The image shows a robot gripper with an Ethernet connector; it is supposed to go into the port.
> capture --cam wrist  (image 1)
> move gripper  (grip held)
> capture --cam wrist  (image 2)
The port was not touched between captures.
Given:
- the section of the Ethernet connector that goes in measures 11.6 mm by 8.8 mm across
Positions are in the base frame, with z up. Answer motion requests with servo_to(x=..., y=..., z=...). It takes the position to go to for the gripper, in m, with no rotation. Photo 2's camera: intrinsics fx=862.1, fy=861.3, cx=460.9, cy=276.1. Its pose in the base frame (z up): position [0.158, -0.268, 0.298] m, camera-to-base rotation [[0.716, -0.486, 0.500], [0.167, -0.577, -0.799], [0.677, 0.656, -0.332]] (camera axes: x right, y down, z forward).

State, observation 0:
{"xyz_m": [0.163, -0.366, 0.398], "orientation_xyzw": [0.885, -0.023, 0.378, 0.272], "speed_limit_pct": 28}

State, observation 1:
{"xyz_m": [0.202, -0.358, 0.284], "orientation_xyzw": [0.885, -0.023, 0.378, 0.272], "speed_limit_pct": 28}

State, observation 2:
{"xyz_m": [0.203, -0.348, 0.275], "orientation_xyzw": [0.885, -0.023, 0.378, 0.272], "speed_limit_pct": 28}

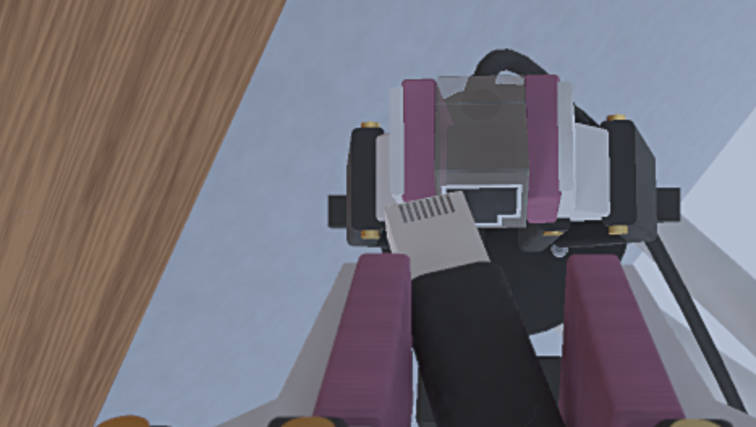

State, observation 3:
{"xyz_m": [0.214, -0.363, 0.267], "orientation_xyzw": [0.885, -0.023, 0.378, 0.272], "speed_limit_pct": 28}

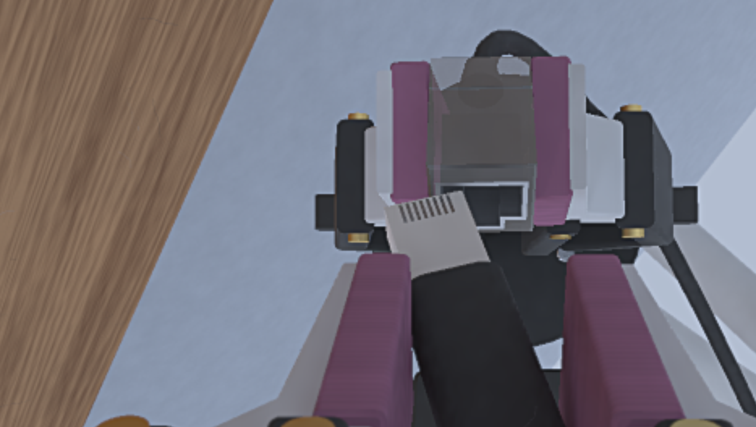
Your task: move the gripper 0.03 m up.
servo_to(x=0.214, y=-0.363, z=0.297)

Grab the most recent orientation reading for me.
[0.885, -0.023, 0.378, 0.272]

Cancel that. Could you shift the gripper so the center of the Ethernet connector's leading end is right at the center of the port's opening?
servo_to(x=0.222, y=-0.362, z=0.271)

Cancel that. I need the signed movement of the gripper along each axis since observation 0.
[0.051, 0.003, -0.131]

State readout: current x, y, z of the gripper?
[0.214, -0.363, 0.267]
